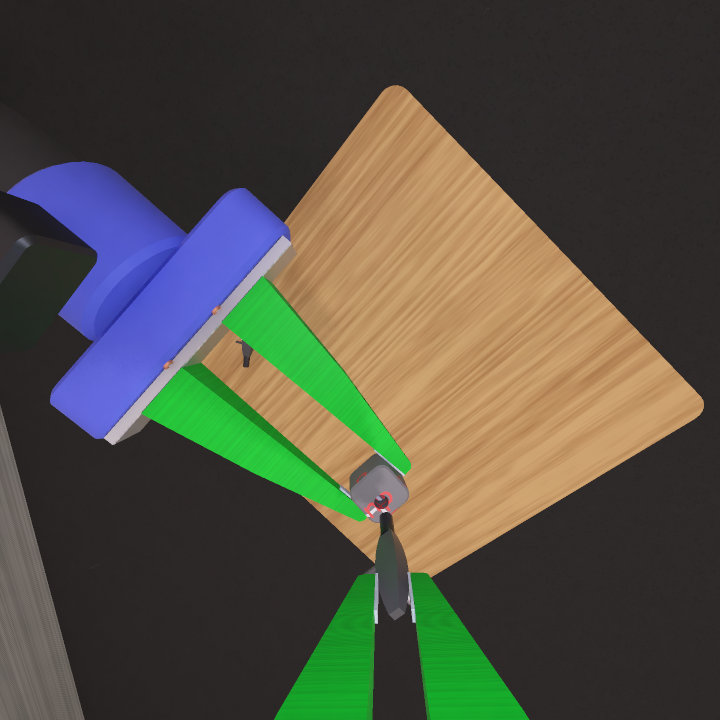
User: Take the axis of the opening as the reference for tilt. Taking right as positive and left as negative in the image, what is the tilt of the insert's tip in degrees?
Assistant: 4°

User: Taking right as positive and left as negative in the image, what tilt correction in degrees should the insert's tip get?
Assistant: -4°

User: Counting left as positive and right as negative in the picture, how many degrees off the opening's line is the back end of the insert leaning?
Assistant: 4°

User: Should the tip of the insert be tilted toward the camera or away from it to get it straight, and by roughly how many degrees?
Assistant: Away from the camera, 9°

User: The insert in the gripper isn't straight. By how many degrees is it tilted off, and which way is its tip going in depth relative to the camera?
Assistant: 9°, tip toward the camera

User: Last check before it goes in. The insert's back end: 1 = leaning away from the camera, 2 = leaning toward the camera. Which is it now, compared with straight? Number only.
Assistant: 1

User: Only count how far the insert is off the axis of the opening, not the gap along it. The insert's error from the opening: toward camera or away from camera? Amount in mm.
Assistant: Away from camera, 3.9 mm.

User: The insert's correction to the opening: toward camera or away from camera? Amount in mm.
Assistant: Toward camera, 3.9 mm.

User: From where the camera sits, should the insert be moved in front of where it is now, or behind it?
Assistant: in front
